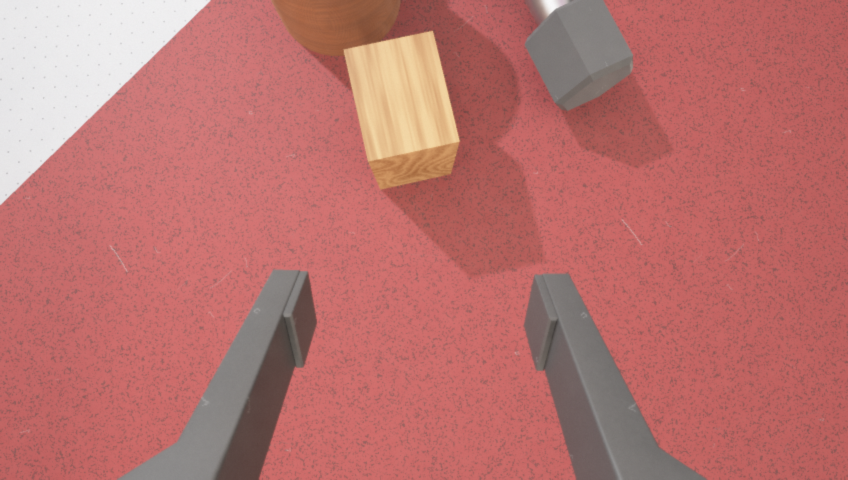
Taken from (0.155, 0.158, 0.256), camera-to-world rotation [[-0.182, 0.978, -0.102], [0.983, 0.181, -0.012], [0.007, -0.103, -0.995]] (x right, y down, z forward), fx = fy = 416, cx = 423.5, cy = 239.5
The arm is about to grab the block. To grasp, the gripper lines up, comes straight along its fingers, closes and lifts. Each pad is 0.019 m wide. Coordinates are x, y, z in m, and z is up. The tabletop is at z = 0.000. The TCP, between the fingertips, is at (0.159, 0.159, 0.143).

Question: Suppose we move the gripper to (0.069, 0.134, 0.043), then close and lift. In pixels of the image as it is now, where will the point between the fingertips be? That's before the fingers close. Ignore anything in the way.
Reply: (406, 115)

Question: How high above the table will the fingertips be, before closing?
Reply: 0.043 m

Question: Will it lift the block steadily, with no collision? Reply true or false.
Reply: true

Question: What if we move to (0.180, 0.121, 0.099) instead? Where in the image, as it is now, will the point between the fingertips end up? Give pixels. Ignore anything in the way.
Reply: (310, 330)

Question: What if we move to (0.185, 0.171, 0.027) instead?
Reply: (434, 342)

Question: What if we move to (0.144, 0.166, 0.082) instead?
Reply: (443, 259)

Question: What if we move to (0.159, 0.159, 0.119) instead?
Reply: (421, 295)

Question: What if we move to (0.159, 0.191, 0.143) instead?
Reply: (537, 320)

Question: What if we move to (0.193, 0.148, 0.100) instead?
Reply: (375, 382)

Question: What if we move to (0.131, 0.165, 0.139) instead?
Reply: (459, 203)

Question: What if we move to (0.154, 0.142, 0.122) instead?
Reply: (373, 270)
